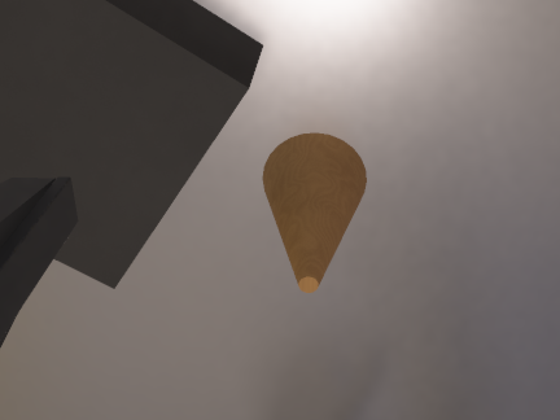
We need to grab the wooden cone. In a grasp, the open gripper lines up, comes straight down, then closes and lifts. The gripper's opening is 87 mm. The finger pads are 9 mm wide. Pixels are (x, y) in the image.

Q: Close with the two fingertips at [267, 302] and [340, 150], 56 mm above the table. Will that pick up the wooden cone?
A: Yes.
